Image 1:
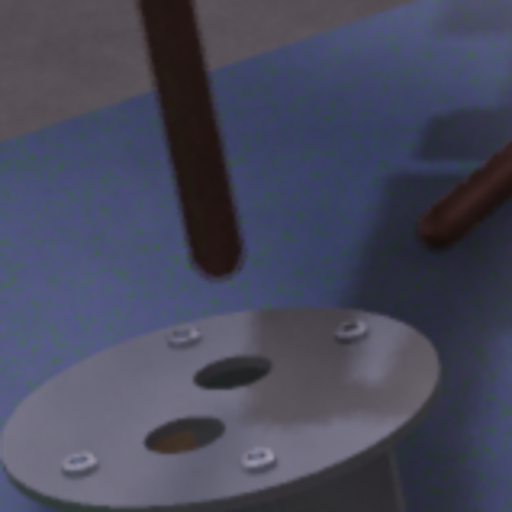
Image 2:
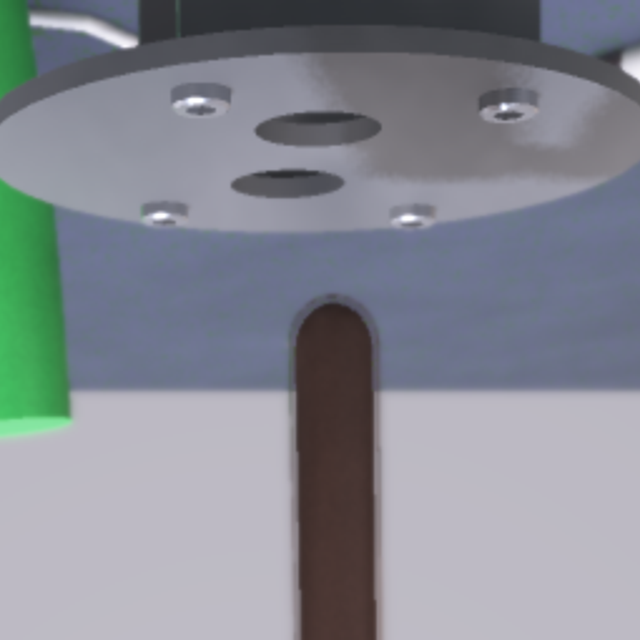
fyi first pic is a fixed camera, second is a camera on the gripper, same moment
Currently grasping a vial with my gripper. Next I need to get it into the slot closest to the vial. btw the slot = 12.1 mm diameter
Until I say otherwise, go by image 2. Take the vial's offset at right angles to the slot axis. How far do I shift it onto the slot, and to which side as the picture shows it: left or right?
1.1 mm to the left

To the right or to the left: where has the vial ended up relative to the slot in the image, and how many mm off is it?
To the right, 1.1 mm

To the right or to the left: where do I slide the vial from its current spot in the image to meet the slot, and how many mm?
To the left, 1.1 mm
